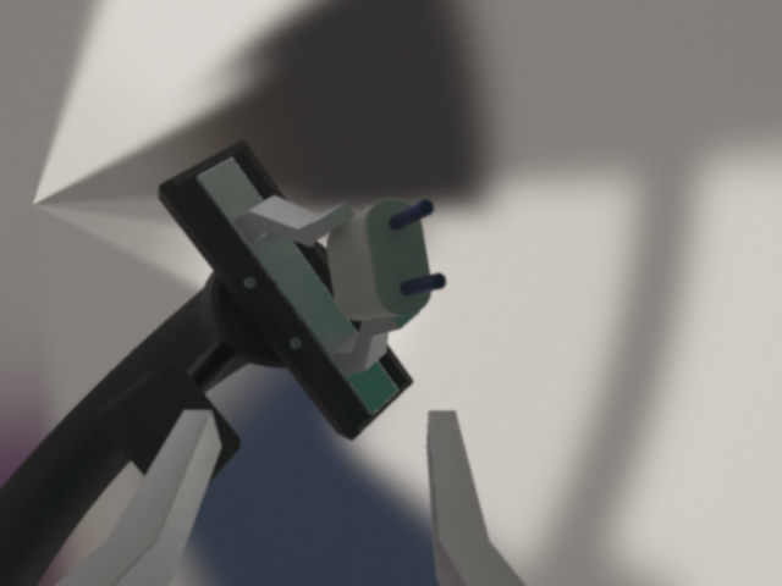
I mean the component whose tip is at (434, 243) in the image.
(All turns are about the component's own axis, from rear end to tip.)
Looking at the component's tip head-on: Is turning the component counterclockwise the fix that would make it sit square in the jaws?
Yes
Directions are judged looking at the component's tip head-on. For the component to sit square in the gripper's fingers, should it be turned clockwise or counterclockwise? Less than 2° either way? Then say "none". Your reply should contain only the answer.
Counterclockwise
